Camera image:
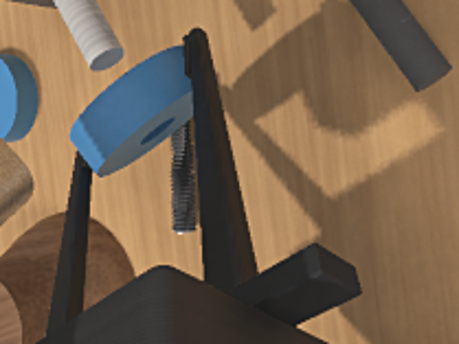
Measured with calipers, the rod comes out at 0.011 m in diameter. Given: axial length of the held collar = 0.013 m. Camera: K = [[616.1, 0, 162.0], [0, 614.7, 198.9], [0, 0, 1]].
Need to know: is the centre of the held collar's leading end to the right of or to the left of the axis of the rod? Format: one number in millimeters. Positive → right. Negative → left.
1
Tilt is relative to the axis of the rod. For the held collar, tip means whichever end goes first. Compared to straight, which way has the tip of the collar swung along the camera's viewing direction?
Toward the camera
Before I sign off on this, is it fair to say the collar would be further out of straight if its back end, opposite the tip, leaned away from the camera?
Yes
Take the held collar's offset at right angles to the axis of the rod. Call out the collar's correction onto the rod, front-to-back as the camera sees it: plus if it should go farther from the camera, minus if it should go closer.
-3 mm
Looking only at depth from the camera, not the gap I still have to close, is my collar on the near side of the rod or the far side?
It's on the far side.
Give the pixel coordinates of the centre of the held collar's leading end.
(129, 94)
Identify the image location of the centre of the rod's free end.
(107, 59)
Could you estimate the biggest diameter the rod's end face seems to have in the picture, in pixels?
38 px
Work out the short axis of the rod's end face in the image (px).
17 px
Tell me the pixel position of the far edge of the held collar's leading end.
(136, 110)
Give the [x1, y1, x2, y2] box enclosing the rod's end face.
[90, 47, 124, 71]
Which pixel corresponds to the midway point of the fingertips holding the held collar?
(137, 87)
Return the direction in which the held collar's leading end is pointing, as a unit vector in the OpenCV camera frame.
[-0.60, -0.79, 0.08]
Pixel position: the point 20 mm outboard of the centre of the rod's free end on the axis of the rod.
(139, 118)
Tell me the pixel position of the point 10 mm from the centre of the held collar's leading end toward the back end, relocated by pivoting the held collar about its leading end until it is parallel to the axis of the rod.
(145, 124)
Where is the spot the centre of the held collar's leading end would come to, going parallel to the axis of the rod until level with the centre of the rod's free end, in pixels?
(112, 63)
